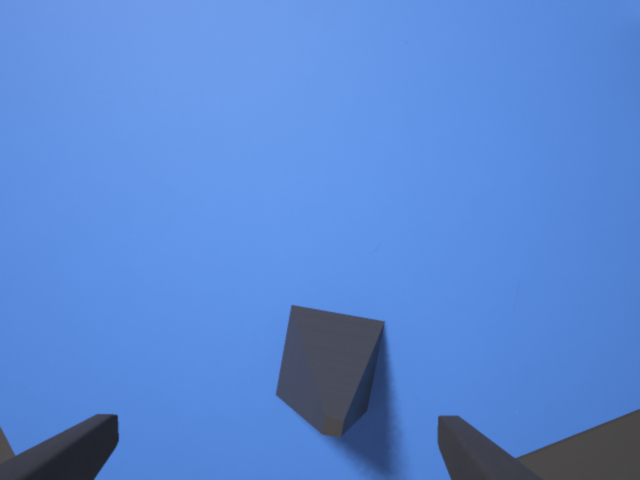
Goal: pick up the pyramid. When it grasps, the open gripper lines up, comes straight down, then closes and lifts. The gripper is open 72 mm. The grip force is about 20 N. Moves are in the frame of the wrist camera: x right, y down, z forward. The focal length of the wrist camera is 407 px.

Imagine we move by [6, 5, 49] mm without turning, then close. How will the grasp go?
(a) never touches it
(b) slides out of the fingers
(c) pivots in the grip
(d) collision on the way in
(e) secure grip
e
